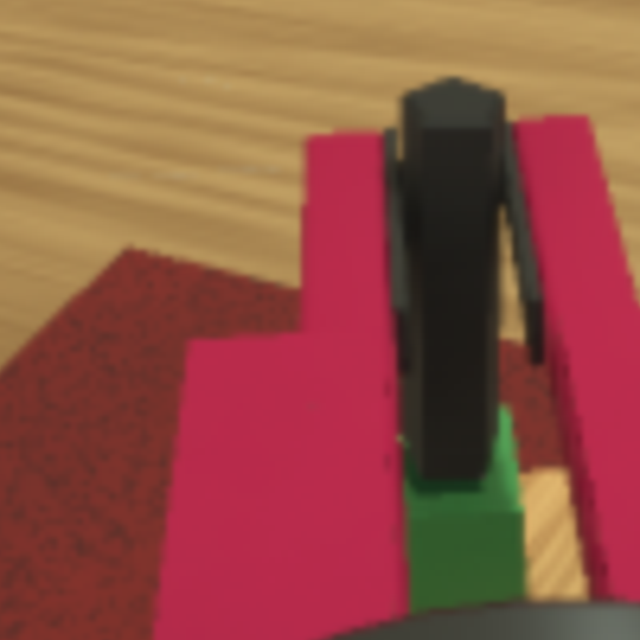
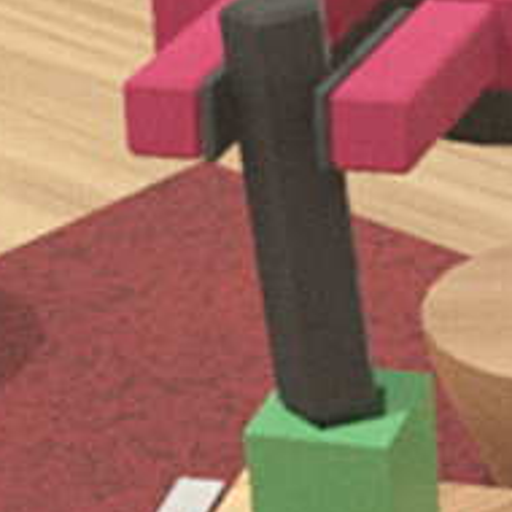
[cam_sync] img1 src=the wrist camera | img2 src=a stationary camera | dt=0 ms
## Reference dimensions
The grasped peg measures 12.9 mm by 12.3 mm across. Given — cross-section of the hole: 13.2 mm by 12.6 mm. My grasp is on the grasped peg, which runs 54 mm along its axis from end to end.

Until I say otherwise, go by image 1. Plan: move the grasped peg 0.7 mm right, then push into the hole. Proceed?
Not yet. That move goes the wrong way. Tilt the grasped peg's upper end 4° left, pivoting on its tip. Shift the grasped peg 0.7 mm left. Then slide it straight in.
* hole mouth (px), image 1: (445, 460)
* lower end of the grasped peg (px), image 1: (450, 454)
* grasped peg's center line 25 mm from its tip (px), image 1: (452, 299)
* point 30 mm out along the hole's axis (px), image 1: (431, 273)
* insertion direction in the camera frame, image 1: [0.09, 0.91, 0.40]
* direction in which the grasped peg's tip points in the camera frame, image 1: [0.02, 0.92, 0.40]
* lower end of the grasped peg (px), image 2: (332, 400)
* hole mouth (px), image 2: (339, 403)
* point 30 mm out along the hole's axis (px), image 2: (322, 186)
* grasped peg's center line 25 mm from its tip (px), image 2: (305, 221)
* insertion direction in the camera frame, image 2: [0.10, 0.87, 0.49]
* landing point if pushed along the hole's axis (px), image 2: (332, 404)
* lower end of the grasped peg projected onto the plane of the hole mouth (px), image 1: (451, 457)
